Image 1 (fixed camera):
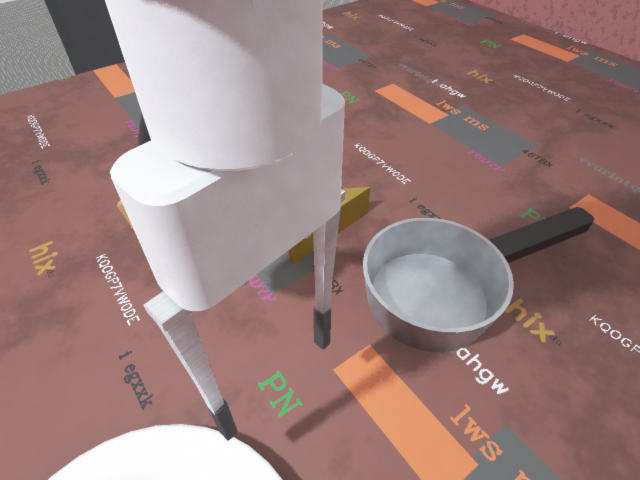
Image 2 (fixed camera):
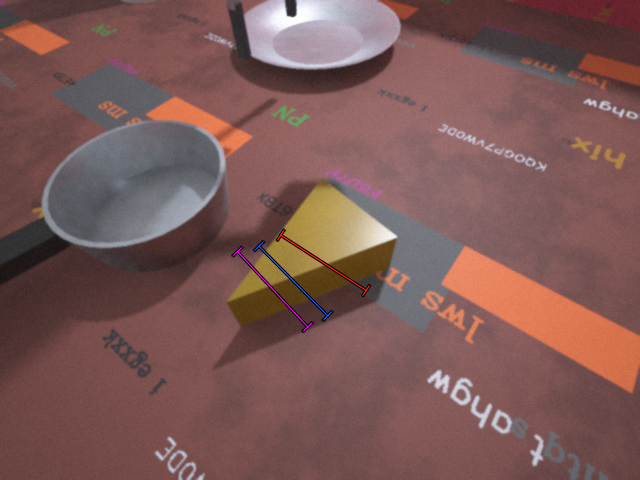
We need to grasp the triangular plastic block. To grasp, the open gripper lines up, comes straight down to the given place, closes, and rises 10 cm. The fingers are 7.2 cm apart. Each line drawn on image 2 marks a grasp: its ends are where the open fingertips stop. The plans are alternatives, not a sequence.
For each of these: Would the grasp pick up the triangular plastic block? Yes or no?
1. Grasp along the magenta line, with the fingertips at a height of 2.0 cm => Yes
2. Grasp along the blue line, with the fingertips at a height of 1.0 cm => Yes
